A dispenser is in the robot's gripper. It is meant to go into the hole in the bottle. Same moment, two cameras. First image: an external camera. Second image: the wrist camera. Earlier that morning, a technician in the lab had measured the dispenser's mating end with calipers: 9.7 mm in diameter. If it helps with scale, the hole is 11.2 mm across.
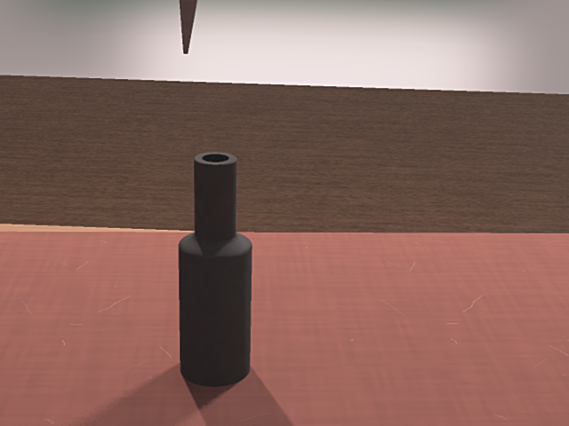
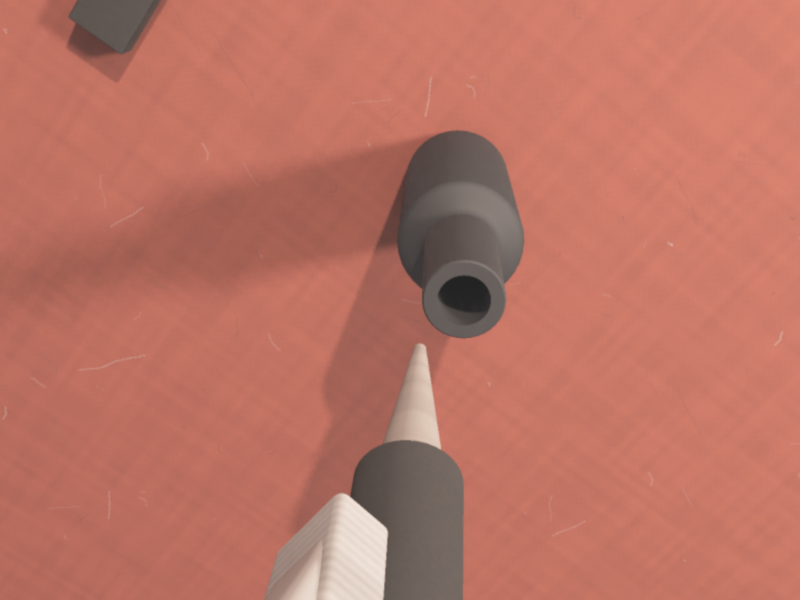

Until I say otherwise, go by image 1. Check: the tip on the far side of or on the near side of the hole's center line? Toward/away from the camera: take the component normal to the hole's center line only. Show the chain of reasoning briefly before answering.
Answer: Image 1: tip at [185, 53], hole at [215, 158]
Image 2: tip at [419, 348], hole at [464, 300]
Let g be the gap along the axis, d the offset away from image 1's camera, and s the offset to the right in image 1
s ≈ -11.6 mm
In image 1 it looks 40.6 mm out along the axis: 0.95 g + 0.31 d = 40.6
In image 2 it looks 7.3 mm out along the axis: 0.37 g - 0.7 d + 0.61 s = 7.3
Solving: g = 42.2 mm, d = 1.8 mm
Final answer: far side
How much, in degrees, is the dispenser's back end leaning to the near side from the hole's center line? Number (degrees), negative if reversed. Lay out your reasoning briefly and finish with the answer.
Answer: If it were straight, the dispenser would be seen about 79° from end-on
It's seen about 72° from end-on
Its back end leans 79 - 72 = 7° to the near side, so its tip points to the far side
Final answer: 7
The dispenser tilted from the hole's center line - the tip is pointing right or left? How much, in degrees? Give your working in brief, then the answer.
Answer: Tip at [185, 53]
10 mm back along its center line: [186, 28]
If it were straight, that would be at [185, 27]
The difference has a component of 1.6 px right
At about 2.61 px/mm, that's 1.6 / 2.61 = 0.6 mm
Its back end leans asin(0.6 / 10) = 3° that way, so its tip points left
Final answer: 3 degrees left
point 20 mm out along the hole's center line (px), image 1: [215, 110]
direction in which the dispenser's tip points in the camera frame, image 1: [-0.10, 0.88, 0.47]
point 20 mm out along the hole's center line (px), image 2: [466, 340]
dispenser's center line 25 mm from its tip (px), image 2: [411, 445]
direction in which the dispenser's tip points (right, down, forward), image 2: [0.06, -0.49, 0.87]
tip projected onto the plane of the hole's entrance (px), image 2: [424, 261]
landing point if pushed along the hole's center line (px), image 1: [186, 156]
